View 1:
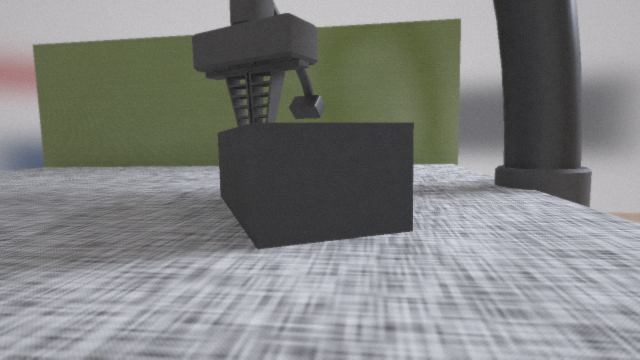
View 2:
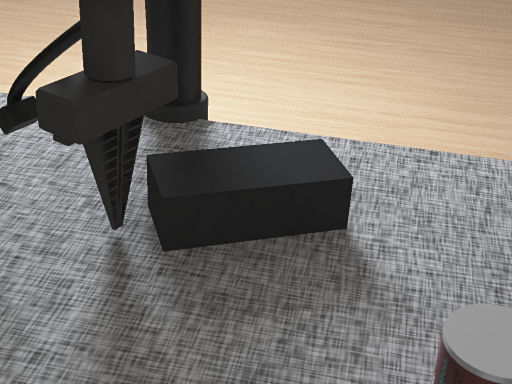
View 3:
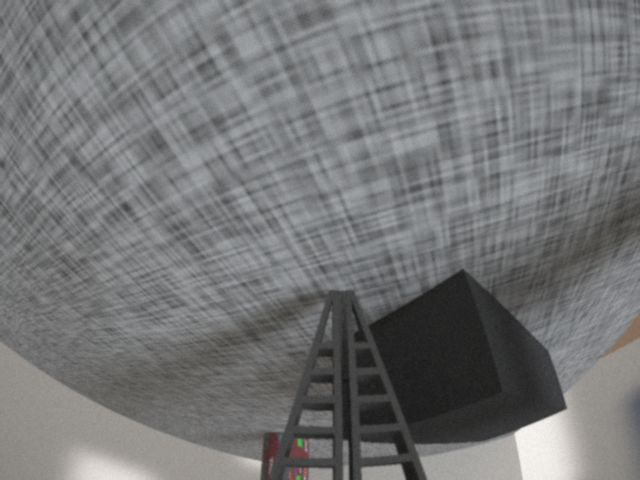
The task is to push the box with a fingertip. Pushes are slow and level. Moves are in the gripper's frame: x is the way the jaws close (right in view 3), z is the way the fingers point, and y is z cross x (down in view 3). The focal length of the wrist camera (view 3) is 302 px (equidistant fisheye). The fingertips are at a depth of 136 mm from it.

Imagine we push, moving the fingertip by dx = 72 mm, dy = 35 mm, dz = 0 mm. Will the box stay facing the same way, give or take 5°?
No.
